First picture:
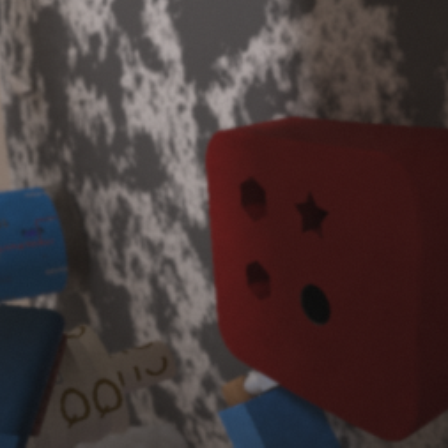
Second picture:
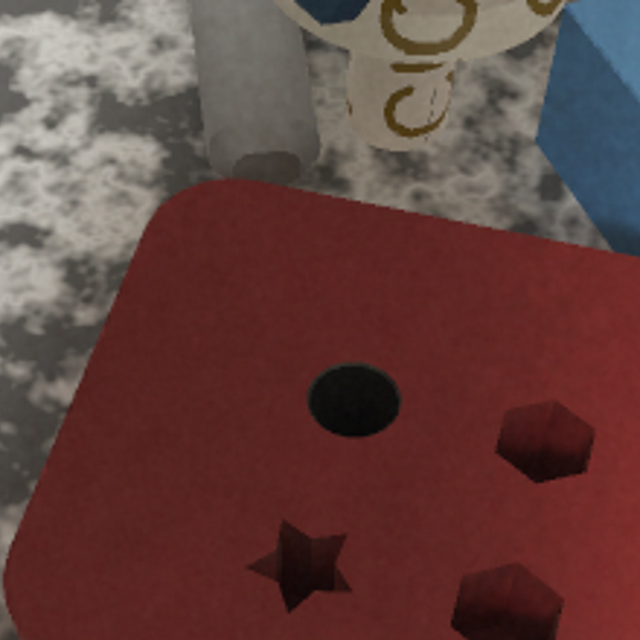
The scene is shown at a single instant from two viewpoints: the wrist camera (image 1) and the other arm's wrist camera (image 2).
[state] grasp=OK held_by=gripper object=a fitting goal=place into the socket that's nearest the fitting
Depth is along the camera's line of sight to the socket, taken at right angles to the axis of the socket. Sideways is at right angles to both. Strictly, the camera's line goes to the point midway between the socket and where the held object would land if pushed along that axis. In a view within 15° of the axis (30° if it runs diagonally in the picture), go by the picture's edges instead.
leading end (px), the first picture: (165, 358)
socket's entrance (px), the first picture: (315, 304)
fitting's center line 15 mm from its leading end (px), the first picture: (97, 380)
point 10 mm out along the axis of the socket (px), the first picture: (280, 318)
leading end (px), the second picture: (395, 118)
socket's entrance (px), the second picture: (354, 399)
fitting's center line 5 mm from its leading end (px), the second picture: (401, 66)
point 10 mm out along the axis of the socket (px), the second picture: (358, 339)
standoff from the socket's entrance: 38 mm
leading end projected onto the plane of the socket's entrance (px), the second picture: (369, 395)
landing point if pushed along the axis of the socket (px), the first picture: (310, 306)

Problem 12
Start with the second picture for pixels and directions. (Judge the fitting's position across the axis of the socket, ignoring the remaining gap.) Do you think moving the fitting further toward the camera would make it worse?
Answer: No

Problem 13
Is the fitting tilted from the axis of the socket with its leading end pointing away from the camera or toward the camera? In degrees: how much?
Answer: 3° toward

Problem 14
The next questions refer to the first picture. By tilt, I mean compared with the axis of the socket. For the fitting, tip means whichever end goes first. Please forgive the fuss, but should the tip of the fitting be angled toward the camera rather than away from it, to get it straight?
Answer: No

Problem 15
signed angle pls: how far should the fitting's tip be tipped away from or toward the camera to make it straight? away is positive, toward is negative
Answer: +2°
